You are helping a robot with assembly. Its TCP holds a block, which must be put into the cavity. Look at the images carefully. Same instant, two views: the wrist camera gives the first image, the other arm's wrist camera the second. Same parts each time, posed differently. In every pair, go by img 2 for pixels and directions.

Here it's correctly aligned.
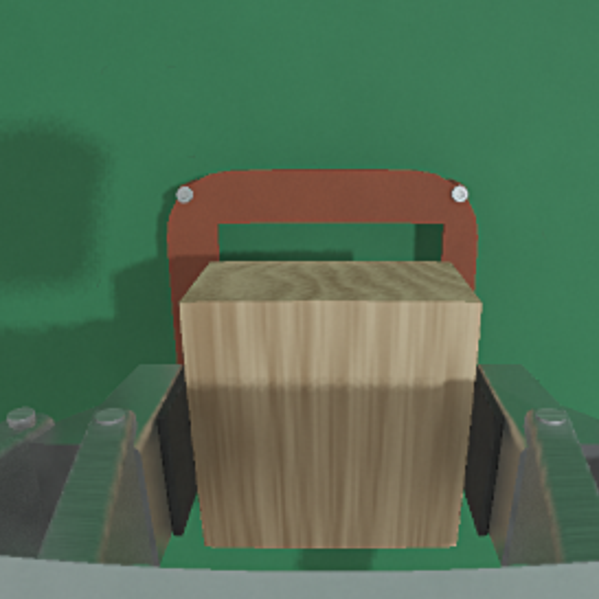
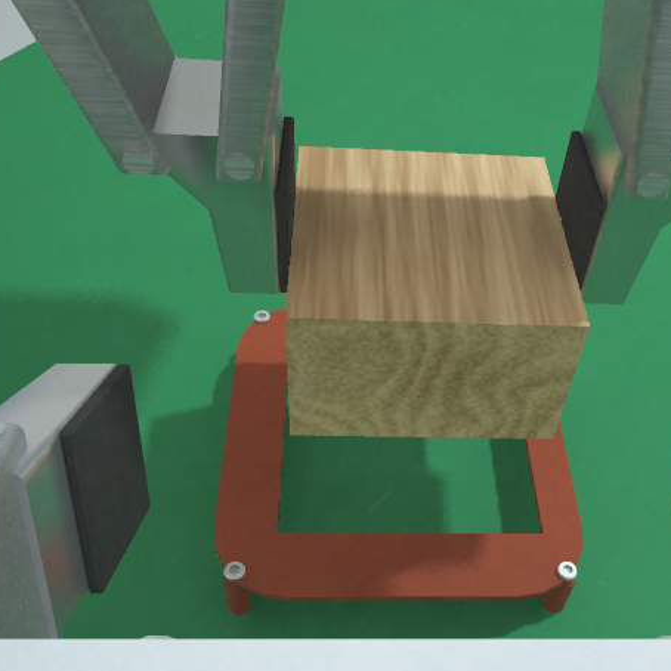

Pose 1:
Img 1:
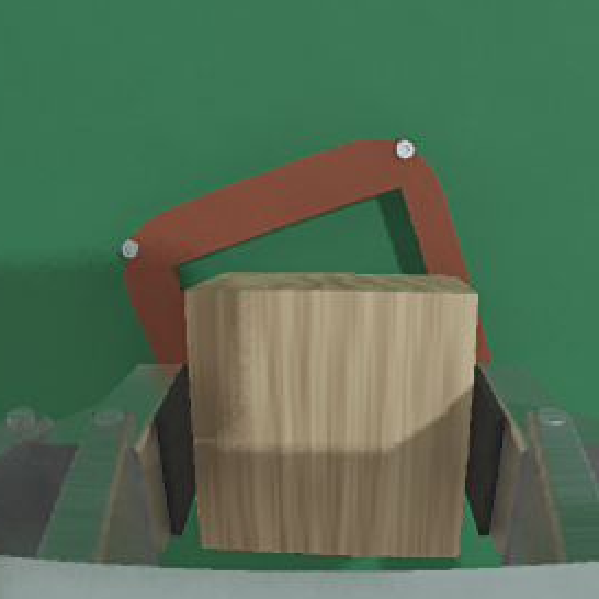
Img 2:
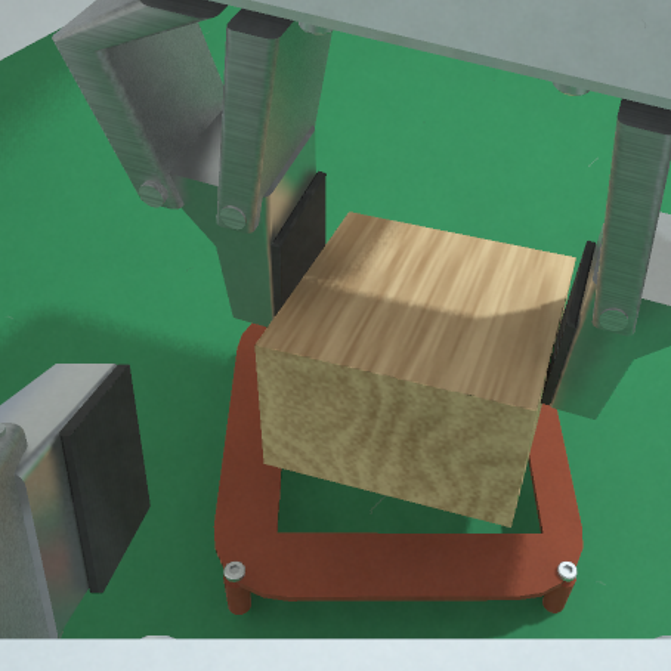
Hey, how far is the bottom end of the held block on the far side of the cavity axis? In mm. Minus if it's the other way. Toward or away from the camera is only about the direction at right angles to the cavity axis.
-7
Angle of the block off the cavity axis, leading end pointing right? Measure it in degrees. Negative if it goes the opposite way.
2
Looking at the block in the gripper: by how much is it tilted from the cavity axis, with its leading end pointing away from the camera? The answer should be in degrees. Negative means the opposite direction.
-7
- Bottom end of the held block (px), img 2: (418, 412)
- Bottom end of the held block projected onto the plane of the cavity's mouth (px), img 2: (413, 454)
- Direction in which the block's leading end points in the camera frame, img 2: [-0.07, 0.75, 0.66]

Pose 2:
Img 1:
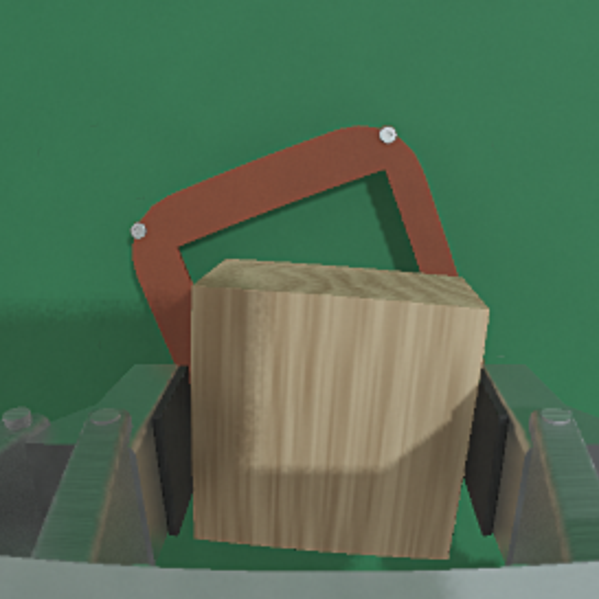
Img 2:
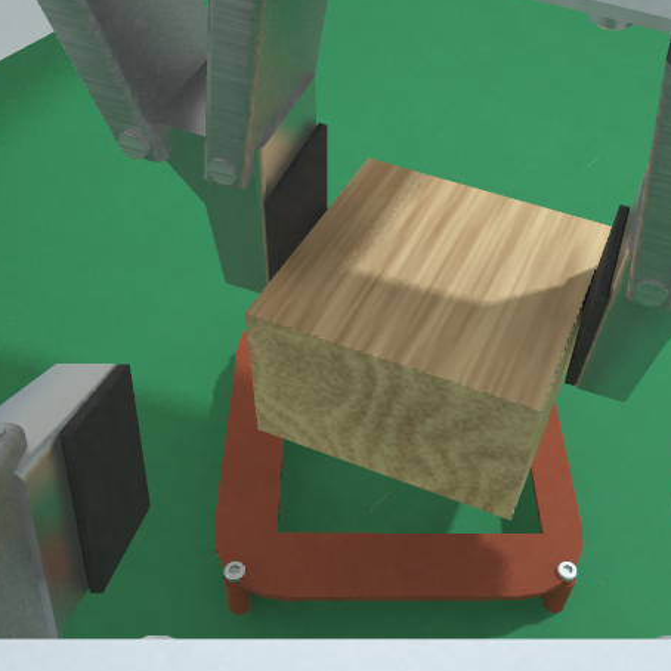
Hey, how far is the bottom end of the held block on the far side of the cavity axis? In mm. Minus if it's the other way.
-10
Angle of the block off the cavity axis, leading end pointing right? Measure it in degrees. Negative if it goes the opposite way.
1
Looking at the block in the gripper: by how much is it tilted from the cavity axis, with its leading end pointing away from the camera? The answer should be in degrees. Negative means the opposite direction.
0
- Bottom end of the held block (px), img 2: (428, 381)
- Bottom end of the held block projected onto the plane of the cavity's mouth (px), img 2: (416, 465)
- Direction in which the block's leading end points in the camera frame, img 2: [-0.07, 0.67, 0.74]

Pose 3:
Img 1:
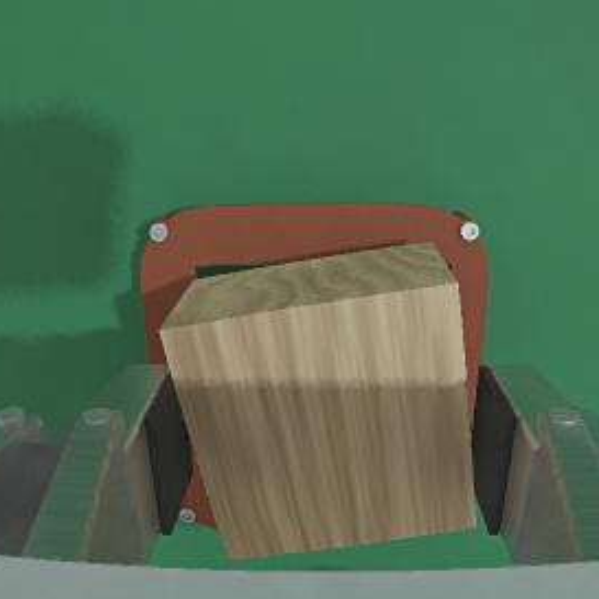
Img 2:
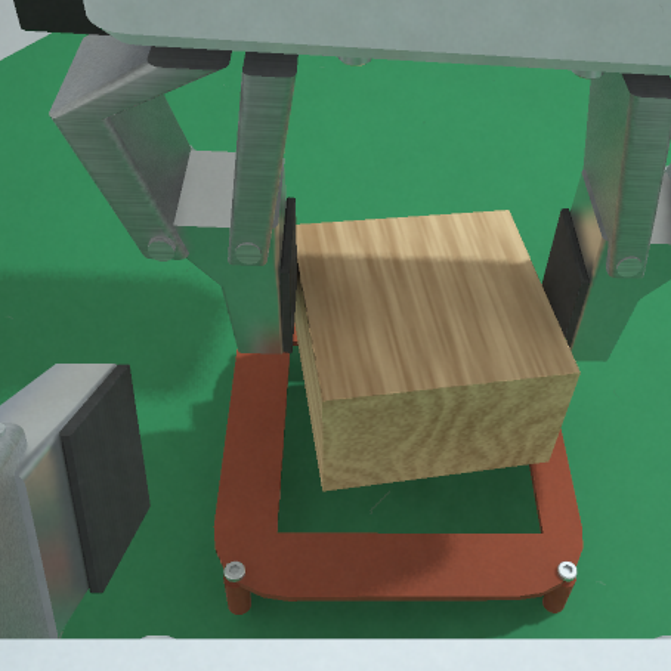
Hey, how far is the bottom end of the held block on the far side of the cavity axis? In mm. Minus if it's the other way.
7
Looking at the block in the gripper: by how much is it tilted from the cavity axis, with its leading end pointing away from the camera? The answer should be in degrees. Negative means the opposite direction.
2
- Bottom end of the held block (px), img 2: (414, 388)
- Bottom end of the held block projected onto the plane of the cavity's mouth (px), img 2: (412, 408)
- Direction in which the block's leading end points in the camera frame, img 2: [-0.08, 0.64, 0.76]
